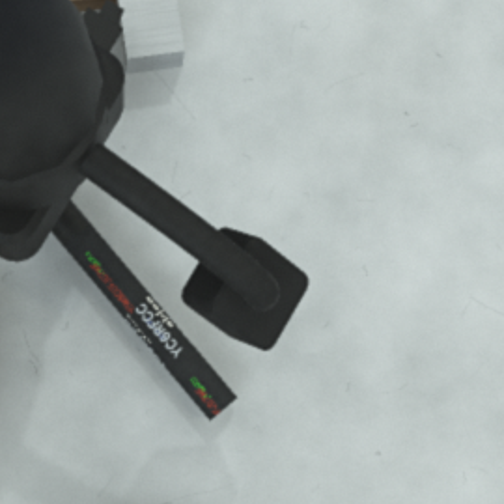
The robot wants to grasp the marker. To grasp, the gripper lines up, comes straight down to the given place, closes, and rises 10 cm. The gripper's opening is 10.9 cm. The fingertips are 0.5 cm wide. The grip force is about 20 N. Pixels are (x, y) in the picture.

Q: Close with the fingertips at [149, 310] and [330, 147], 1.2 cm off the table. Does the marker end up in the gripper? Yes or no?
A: No
